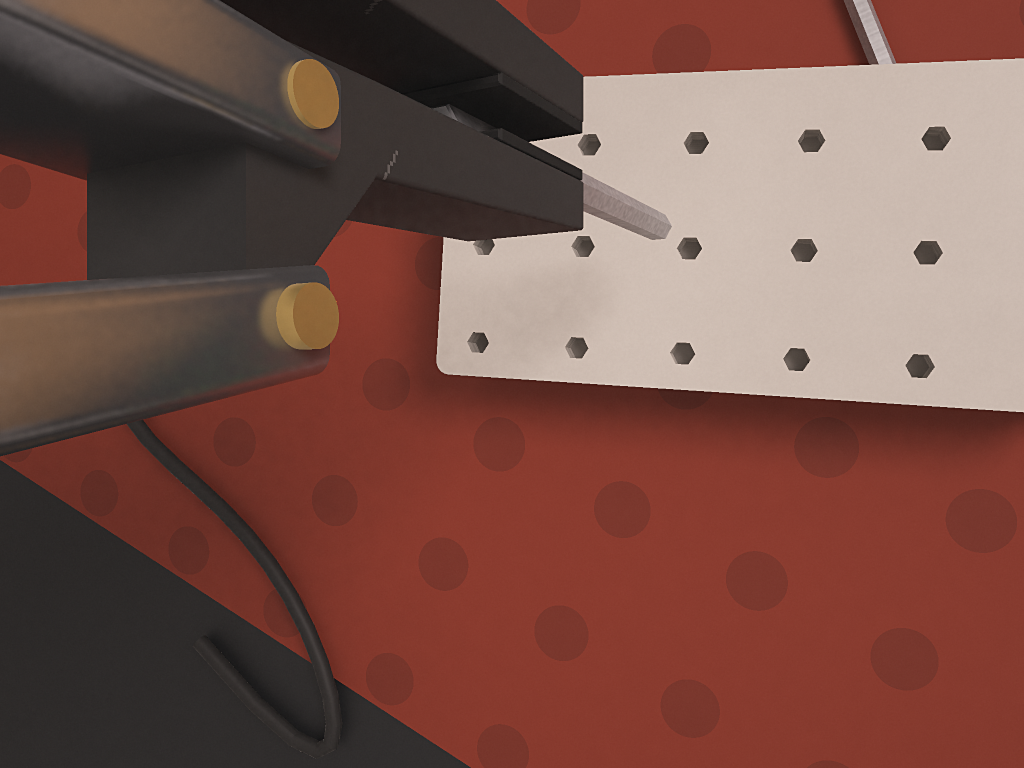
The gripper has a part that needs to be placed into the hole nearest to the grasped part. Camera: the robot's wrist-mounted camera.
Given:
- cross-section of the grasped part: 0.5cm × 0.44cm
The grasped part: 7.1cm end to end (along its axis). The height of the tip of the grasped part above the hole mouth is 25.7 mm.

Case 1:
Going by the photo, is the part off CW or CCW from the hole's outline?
It's off 4° CCW.
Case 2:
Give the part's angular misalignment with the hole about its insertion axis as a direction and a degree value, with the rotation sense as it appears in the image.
anticlockwise 4 deg
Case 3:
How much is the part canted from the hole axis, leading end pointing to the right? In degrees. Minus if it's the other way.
13
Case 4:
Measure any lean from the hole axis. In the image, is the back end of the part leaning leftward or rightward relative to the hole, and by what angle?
Leftward, 13°
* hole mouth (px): (689,248)
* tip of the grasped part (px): (659,227)
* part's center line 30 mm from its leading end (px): (591,196)
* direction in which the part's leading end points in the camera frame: [0.50, 0.00, 0.87]
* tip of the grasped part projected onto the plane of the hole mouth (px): (674,248)
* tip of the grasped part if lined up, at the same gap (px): (677,227)
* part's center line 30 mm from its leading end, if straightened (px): (634,192)
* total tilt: 13°
